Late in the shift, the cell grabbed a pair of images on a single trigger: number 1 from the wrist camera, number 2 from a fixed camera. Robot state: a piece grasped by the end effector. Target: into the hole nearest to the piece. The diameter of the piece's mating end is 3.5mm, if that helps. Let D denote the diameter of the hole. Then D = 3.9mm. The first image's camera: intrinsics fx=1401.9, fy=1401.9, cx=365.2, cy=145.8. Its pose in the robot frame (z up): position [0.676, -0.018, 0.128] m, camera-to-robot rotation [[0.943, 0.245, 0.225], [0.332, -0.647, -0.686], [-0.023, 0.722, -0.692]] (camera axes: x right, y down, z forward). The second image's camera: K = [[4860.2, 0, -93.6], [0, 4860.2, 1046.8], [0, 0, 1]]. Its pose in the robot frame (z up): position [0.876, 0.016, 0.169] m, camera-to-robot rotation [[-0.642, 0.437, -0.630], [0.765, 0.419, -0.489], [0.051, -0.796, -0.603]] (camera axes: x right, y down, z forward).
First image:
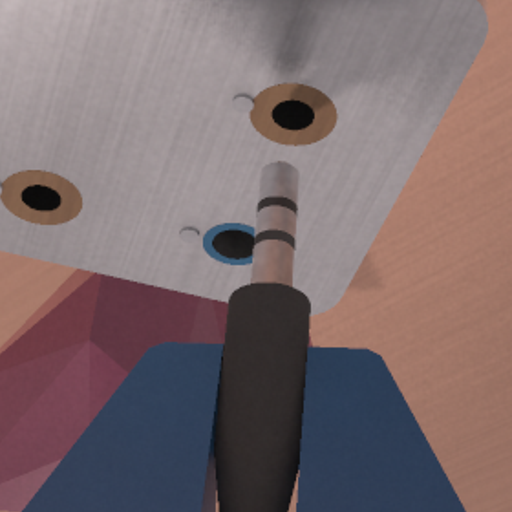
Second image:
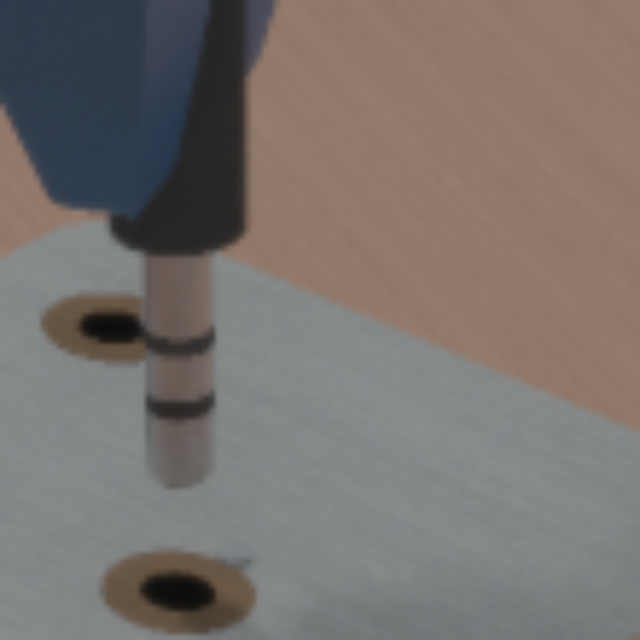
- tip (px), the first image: (280, 169)
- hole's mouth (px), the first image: (293, 115)
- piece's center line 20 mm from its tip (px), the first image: (264, 368)
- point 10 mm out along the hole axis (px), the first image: (286, 196)
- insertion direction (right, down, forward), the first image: [0.02, -0.72, 0.69]
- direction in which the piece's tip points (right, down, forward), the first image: [0.03, -0.79, 0.62]
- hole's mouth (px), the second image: (178, 592)
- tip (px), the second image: (180, 477)
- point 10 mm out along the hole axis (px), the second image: (195, 423)
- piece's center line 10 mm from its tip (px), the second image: (178, 300)
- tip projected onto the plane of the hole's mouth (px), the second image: (170, 581)
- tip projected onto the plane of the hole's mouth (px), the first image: (284, 120)
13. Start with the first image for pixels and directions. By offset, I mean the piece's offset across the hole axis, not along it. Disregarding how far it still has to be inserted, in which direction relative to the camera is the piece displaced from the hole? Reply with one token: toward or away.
away
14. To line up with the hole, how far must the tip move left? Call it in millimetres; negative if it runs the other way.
-0.7
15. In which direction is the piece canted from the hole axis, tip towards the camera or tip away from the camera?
towards
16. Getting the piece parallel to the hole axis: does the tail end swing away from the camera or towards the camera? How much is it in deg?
5.7° towards
